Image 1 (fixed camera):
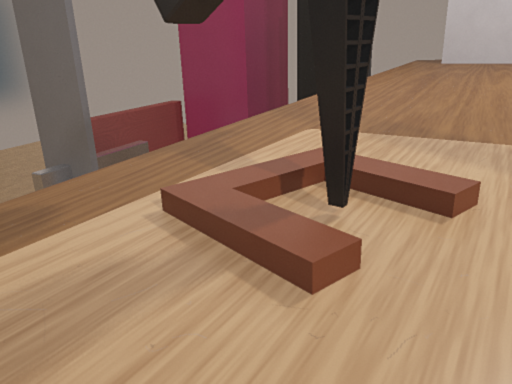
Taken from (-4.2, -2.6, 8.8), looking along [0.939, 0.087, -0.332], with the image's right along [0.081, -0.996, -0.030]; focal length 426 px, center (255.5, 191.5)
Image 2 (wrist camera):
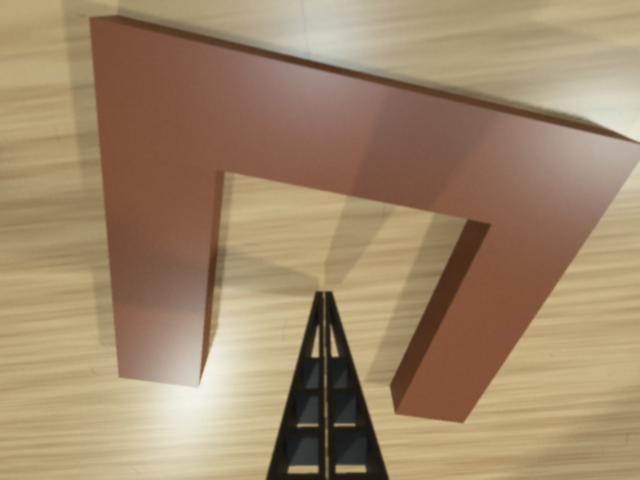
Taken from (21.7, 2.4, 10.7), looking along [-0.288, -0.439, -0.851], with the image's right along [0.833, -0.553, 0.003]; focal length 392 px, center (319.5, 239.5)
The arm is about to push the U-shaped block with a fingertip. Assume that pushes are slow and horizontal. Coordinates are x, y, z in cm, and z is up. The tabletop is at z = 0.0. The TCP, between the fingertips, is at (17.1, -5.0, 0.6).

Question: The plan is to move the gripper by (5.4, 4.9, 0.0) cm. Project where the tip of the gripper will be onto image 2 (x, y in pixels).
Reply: (401, 75)

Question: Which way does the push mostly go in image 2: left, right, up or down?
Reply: up

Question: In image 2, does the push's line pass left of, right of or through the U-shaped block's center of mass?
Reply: Through it

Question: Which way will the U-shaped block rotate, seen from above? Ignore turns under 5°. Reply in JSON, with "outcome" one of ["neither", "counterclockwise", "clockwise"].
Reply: {"outcome": "neither"}

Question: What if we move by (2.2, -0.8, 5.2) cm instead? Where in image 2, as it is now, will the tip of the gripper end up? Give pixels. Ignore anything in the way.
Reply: (431, 438)

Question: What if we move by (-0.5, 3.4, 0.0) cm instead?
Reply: (248, 236)
